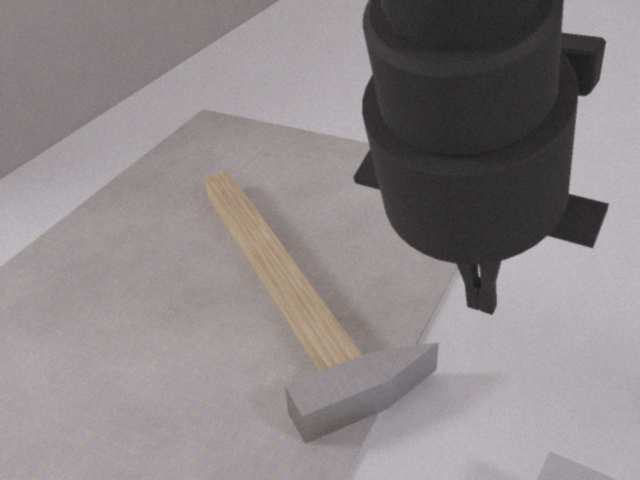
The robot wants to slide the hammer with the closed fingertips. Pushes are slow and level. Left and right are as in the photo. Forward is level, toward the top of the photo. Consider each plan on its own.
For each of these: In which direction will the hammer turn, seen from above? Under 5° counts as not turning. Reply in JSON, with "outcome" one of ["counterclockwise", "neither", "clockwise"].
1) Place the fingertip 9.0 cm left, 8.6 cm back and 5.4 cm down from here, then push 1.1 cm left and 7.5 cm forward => {"outcome": "clockwise"}
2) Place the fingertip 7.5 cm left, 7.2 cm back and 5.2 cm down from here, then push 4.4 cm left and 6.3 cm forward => {"outcome": "clockwise"}
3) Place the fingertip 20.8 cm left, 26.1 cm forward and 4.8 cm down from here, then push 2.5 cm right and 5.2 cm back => {"outcome": "neither"}
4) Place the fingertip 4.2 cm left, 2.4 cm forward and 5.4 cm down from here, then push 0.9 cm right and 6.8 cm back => {"outcome": "clockwise"}
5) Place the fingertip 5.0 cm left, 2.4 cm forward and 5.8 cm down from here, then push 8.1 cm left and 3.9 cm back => {"outcome": "counterclockwise"}
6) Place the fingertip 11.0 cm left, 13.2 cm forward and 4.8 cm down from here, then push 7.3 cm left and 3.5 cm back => {"outcome": "counterclockwise"}
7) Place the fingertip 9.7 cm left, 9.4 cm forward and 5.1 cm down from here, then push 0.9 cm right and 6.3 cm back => {"outcome": "counterclockwise"}
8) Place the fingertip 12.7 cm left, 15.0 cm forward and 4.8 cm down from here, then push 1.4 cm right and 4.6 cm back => {"outcome": "neither"}
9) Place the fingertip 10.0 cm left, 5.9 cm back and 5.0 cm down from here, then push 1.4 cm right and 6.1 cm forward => {"outcome": "clockwise"}
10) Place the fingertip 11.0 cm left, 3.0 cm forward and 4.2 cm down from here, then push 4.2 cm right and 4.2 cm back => {"outcome": "neither"}
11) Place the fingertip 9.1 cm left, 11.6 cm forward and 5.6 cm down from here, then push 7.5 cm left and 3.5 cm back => {"outcome": "counterclockwise"}
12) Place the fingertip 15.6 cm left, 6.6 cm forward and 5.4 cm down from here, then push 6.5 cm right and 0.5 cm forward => {"outcome": "clockwise"}
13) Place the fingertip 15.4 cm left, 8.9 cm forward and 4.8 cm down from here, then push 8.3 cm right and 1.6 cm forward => {"outcome": "clockwise"}
